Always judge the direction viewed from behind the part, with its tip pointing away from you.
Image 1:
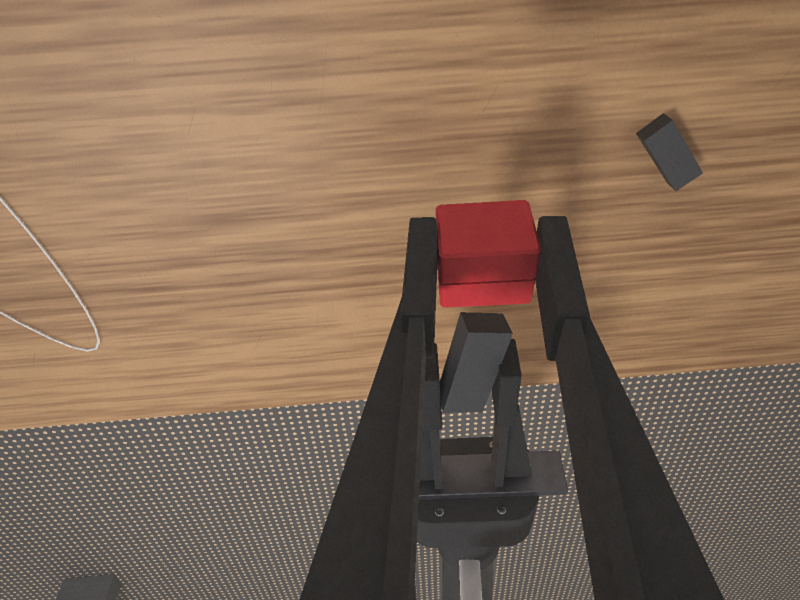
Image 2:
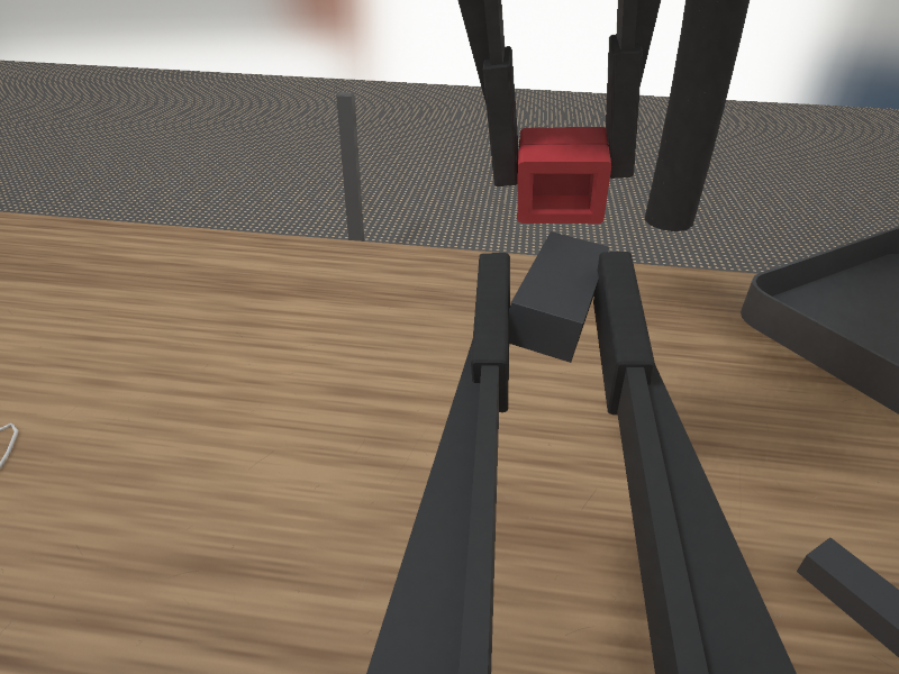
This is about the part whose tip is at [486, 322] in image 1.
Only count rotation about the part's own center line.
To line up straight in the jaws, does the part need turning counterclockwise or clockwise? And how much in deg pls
Counterclockwise, 10°
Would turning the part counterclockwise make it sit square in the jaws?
Yes
